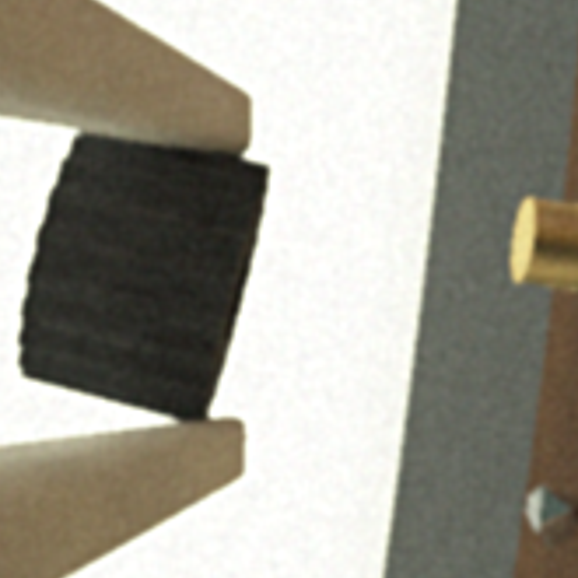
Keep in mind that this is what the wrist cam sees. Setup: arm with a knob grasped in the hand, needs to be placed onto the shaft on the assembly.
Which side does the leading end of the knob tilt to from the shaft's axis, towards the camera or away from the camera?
Towards
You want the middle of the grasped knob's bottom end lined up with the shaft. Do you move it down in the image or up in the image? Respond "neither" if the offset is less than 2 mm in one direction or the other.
Up
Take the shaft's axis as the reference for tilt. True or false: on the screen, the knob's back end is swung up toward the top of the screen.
True
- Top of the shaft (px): (523, 239)
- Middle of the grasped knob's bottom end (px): (238, 296)
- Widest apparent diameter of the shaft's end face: 85 px
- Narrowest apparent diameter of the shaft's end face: 19 px
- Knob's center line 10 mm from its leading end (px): (128, 267)
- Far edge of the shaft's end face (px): (513, 239)
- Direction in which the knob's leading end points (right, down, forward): [0.96, 0.25, -0.09]
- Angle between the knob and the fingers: 68°
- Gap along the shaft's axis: 24.3 mm
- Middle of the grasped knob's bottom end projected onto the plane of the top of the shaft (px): (509, 333)
